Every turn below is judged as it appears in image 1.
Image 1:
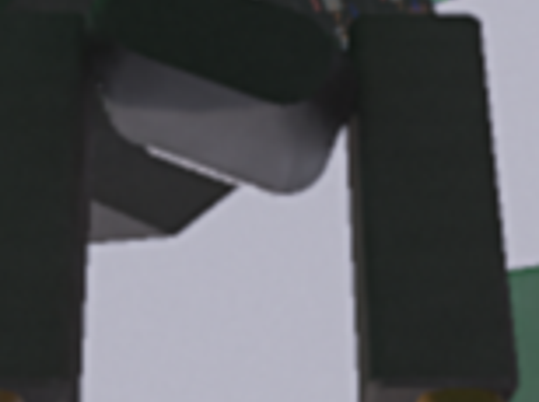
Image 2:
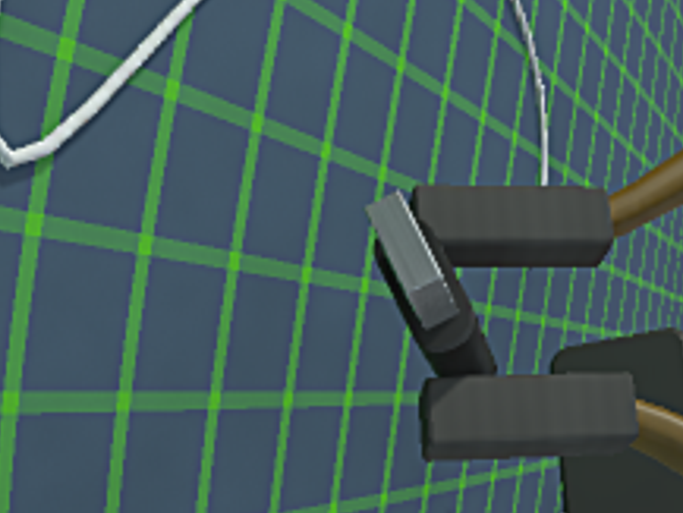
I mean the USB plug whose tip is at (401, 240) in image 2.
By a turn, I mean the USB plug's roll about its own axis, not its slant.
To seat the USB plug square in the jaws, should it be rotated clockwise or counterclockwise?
counterclockwise
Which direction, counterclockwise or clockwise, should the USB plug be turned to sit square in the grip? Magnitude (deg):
counterclockwise, 21°
